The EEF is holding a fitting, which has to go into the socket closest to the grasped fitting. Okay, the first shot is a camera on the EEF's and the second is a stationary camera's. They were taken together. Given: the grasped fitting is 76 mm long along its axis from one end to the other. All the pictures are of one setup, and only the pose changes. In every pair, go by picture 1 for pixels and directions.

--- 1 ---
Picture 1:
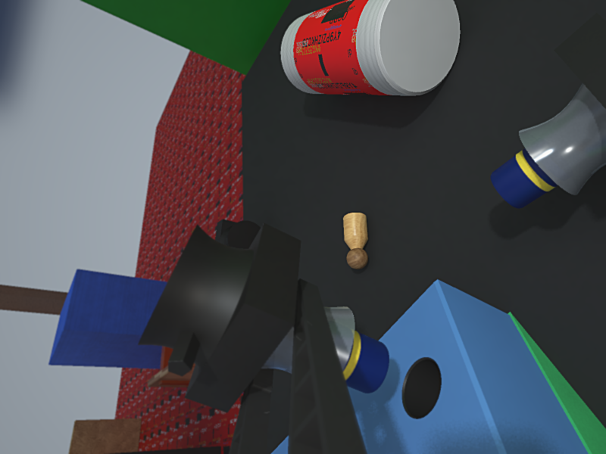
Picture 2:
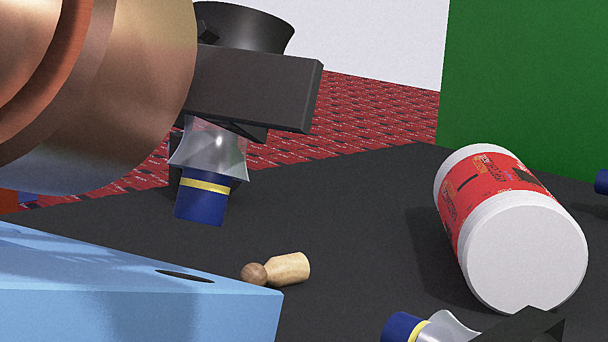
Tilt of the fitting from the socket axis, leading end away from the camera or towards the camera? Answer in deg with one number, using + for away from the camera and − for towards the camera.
0
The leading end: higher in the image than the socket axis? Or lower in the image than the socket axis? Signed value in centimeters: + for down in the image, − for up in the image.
0.00
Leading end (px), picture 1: (374, 367)
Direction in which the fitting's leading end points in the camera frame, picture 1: [0.88, 0.43, 0.22]

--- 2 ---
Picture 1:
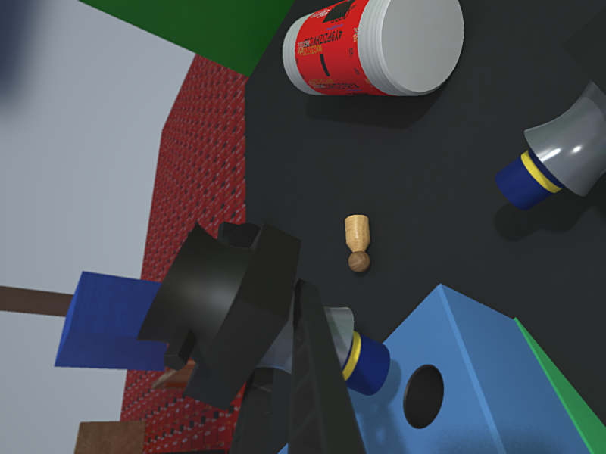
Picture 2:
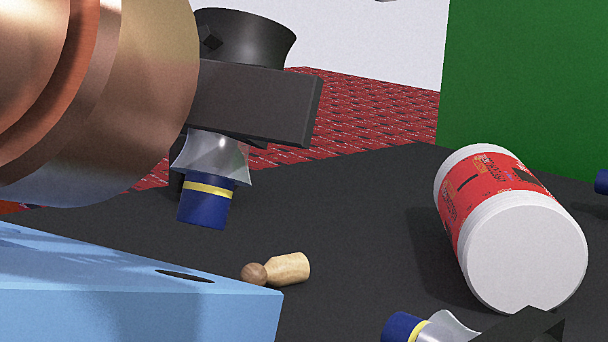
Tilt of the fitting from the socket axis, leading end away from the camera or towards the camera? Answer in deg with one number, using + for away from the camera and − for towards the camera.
-2
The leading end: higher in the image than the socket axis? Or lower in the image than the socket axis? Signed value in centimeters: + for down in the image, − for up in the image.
-0.18
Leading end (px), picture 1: (376, 370)
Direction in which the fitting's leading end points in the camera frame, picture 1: [0.88, 0.44, 0.17]

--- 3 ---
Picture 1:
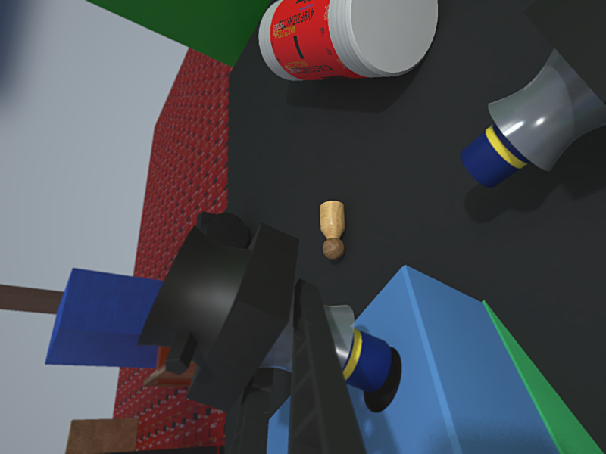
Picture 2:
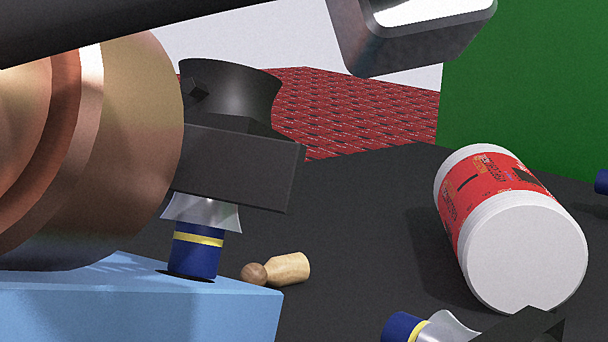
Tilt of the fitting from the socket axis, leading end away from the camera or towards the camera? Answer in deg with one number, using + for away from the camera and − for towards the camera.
-3
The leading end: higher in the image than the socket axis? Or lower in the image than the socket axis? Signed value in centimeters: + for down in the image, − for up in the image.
-0.32
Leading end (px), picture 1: (377, 366)
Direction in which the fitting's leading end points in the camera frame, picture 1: [0.90, 0.41, 0.18]

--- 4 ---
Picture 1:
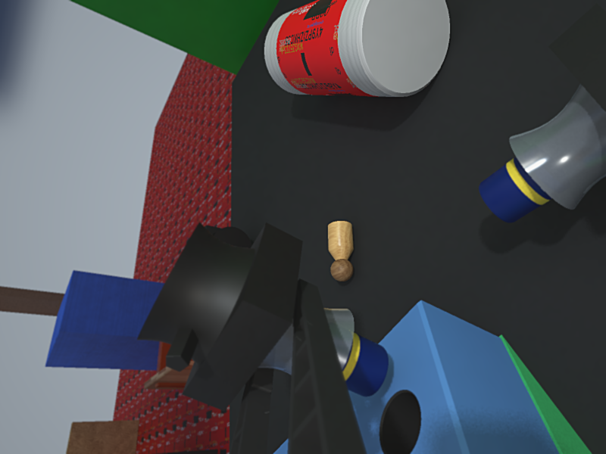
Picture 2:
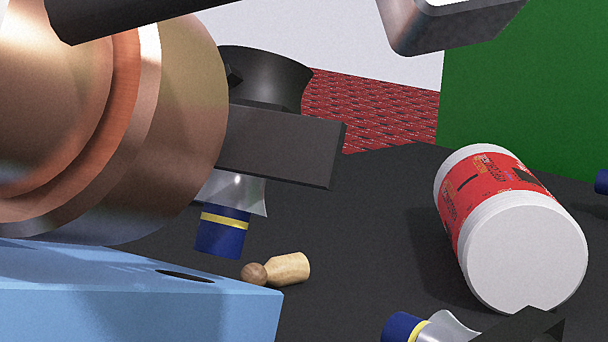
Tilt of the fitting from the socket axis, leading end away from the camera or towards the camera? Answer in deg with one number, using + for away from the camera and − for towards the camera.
-1
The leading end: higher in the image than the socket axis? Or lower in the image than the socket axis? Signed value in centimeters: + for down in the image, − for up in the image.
-1.28
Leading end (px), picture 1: (373, 371)
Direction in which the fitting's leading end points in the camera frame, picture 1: [0.87, 0.45, 0.20]

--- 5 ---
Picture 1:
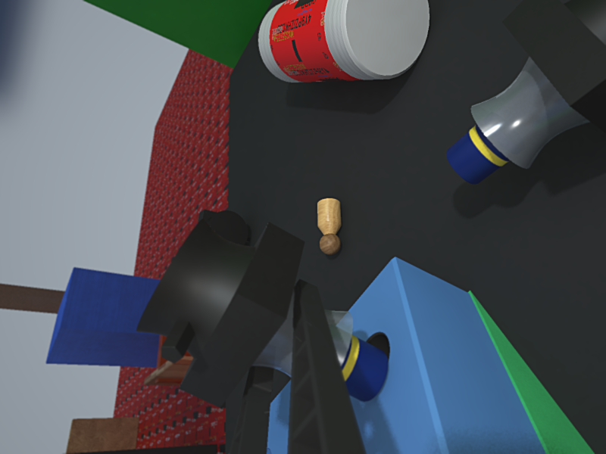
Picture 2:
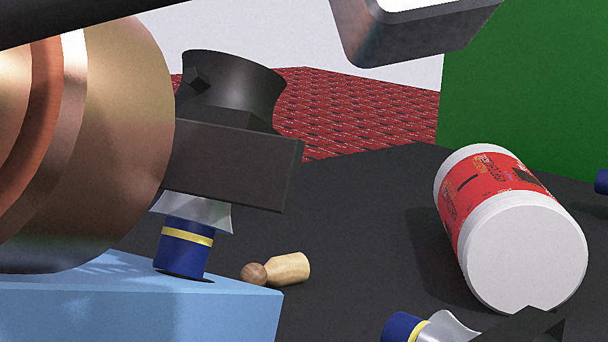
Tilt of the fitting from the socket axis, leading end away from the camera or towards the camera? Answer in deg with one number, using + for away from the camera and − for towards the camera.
-4
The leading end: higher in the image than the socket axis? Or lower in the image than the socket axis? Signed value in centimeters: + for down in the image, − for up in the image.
0.46
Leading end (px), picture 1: (373, 376)
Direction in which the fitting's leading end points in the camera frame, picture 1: [0.87, 0.48, 0.14]

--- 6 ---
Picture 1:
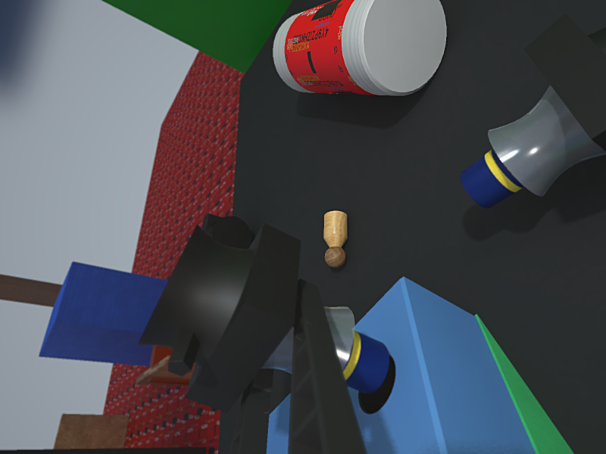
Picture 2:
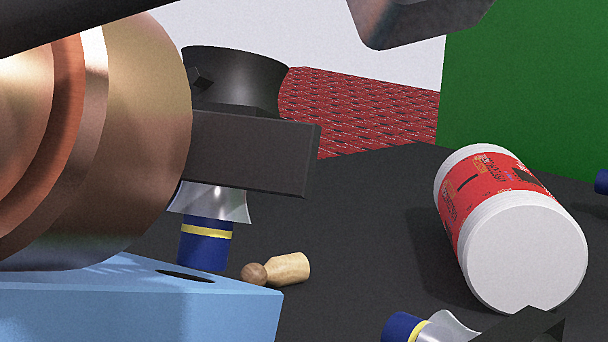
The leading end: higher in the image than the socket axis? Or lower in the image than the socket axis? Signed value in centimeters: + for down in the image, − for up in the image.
-0.43
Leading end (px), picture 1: (374, 367)
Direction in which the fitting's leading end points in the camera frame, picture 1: [0.88, 0.43, 0.22]
